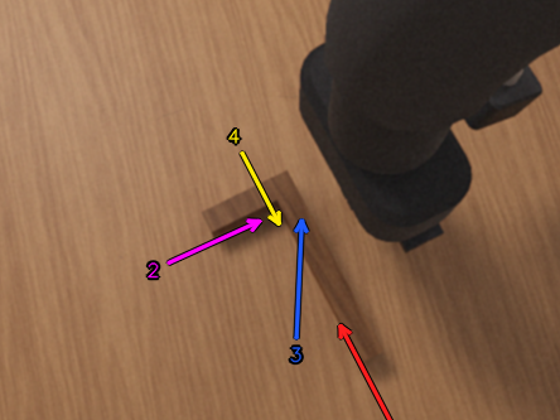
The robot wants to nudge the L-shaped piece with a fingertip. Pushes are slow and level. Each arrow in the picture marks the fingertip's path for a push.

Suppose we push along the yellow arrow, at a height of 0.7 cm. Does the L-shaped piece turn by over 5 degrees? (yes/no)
no
